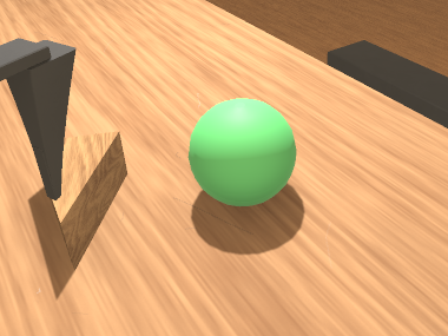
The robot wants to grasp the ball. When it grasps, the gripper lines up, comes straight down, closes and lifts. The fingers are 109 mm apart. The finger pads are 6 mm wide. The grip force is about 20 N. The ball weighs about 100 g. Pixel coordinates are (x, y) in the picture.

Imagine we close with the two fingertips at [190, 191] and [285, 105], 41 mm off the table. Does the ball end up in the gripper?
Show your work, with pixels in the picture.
Way in: clear.
The fingers overlap it by 27 mm from their tips.
Width at the pads: 65 mm
Once gripped, the pads press on it about 10° from head-on.
Weight: about 100 g
Center of mass: [242, 151], 2 mm horizontally from the middle of where it's gripped
The pads can hold that.
Answer: Yes.
